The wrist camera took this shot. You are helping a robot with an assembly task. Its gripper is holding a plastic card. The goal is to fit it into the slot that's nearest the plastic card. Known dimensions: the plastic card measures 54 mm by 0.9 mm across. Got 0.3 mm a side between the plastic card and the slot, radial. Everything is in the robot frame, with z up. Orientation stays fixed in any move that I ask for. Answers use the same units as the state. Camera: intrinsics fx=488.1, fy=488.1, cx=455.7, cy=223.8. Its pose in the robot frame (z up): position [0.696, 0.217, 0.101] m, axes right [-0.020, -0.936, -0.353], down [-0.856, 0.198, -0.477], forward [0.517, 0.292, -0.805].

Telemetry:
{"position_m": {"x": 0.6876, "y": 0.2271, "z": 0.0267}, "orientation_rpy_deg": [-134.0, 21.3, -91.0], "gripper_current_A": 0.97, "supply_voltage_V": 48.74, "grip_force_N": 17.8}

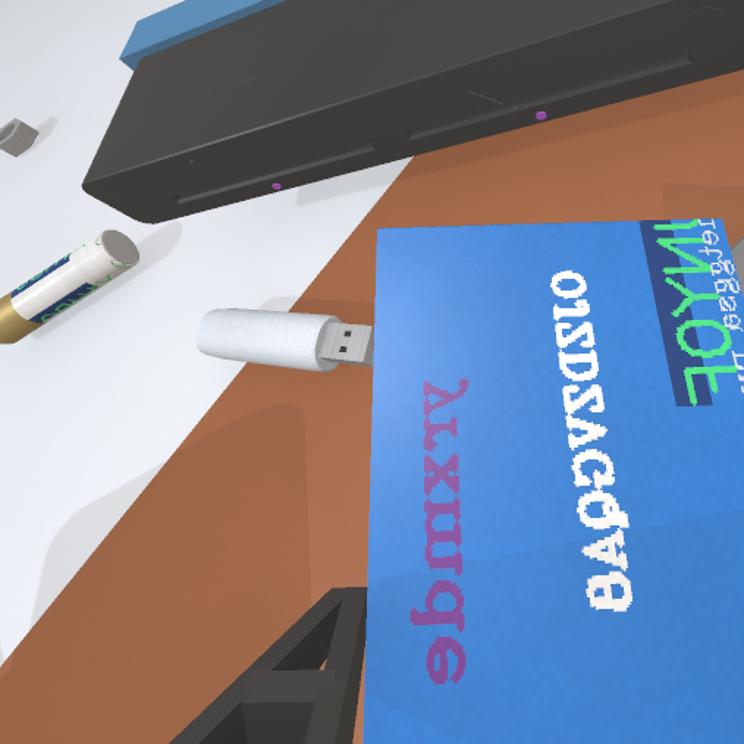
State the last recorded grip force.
17.8 N
